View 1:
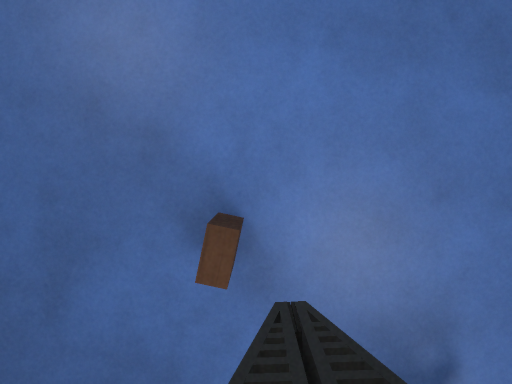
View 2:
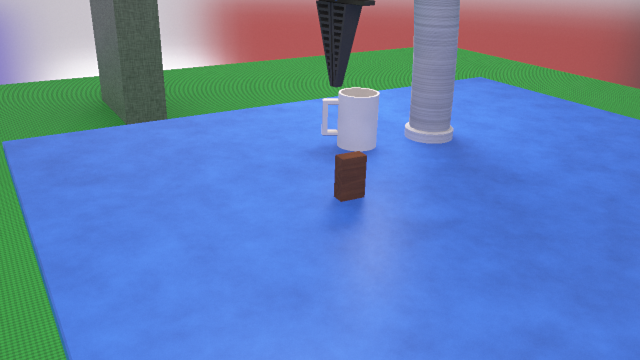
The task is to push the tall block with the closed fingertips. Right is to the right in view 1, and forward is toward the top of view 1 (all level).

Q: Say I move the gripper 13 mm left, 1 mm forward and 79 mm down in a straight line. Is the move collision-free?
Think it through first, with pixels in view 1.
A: Path of the gripper's tip: (290, 316) to (258, 262)
Height above the table: 152 mm to 72 mm
Nothing is in the way.
Answer: Yes.
